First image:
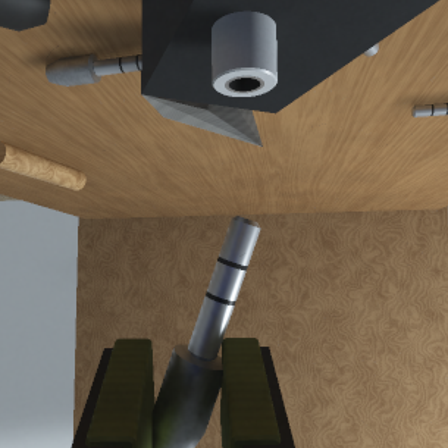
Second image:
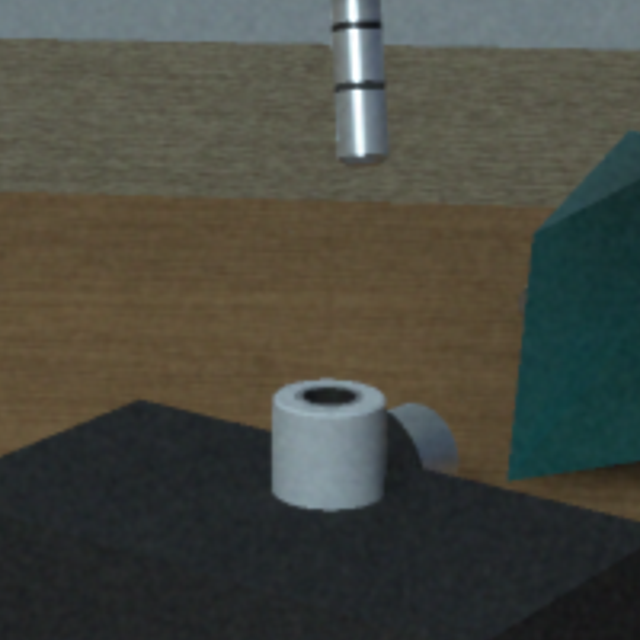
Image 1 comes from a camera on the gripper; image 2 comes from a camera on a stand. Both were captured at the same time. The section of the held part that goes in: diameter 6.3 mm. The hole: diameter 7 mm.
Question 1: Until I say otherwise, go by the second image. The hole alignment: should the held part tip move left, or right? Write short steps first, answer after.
Tip at (363, 165), hole at (329, 396)
Gap along the axis ≈ 30.3 mm
Pushed straight in, it lands at (360, 398)
Its miss has a component of 31.3 px right
Scale that way ≈ 7.96 px/mm
Offset = 31.3 / 7.96 = 3.9 mm
So: Left
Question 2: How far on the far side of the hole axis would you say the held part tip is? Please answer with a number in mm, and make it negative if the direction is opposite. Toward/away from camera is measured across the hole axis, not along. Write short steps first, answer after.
The second image: tip at (363, 165), hole at (329, 396)
The first image: tip at (247, 219), hole at (244, 84)
Let g be the gap along the axis, d the offset away from the second image's camera, and s the offset to the right in the second image
s ≈ 3.9 mm
In the second image it looks 28.5 mm out along the axis: 0.95 g + 0.32 d = 28.5
In the first image it looks 0.2 mm across the axis (right is positive): -0.99 d - 0.13 s = 0.2
Solving: g = 30.2 mm, d = -0.7 mm
So: -0.7
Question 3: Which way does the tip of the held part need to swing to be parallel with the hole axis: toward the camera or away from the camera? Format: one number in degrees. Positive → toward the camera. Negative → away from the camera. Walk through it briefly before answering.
If it were straight, the held part would be seen about 76° from end-on
It's seen about 97° from end-on
Its back end leans 97 - 76 = 21° away from the camera, so its tip points toward the camera
So: -21
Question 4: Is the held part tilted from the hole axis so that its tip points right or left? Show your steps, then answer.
Tip at (363, 165)
10 mm back along its center line: (359, 84)
If it were straight, that would be at (365, 85)
The difference has a component of 5.3 px left
At about 8.19 px/mm, that's 5.3 / 8.19 = 0.6 mm
Its back end leans asin(0.6 / 10) = 3° that way, so its tip points right
So: Right
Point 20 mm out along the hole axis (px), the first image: (245, 174)
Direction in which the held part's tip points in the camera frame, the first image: [0.32, -0.95, -0.05]
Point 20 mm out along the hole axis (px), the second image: (331, 244)
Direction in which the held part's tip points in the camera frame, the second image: [0.04, 1.00, -0.09]
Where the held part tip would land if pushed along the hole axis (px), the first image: (245, 76)
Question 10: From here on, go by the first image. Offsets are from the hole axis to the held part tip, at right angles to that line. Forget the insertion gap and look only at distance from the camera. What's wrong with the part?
Too close to the camera.
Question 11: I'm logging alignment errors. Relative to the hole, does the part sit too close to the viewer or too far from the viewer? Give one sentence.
It sits too close to the viewer.
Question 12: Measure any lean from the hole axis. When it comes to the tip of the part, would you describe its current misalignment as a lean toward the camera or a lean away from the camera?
Toward
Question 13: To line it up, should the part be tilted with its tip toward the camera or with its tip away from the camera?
Tilt it 7° with its tip away from the camera.
